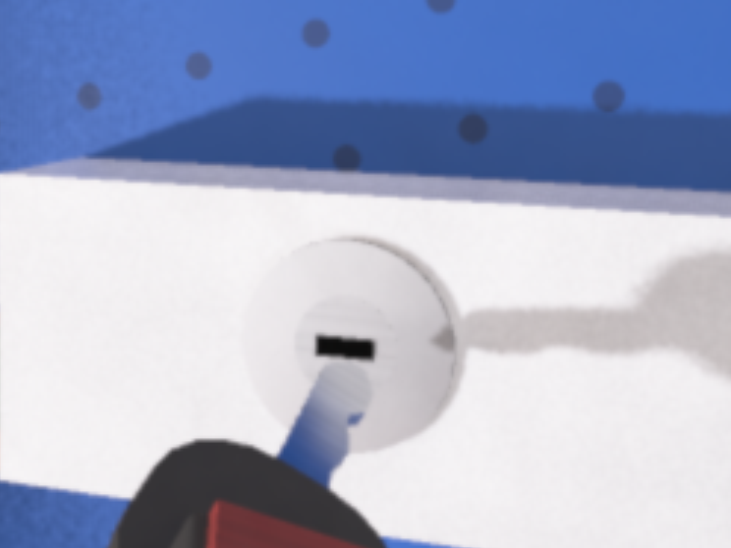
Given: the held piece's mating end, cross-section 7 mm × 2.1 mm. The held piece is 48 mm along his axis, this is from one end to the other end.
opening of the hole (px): [344, 347]
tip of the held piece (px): [353, 372]
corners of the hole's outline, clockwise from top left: [315, 333], [375, 339], [374, 361], [314, 355]
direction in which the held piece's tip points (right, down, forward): [0.31, -0.38, 0.87]
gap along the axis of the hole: 8 mm
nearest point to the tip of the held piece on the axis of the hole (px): [328, 363]
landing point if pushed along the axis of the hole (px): [368, 356]
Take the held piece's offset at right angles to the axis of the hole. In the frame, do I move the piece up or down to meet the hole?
up
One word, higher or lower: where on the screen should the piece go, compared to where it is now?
higher
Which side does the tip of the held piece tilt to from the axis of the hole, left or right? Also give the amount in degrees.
right, 1°
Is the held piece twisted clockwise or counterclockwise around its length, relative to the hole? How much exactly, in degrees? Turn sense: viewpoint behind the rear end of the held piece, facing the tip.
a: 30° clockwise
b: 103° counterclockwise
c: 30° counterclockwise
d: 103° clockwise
a
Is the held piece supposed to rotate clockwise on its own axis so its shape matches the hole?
no
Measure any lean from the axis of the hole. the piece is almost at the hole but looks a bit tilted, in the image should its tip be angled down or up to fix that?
its tip should be angled down.
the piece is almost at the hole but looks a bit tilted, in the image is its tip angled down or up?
its tip is angled up.
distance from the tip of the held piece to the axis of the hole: 3 mm
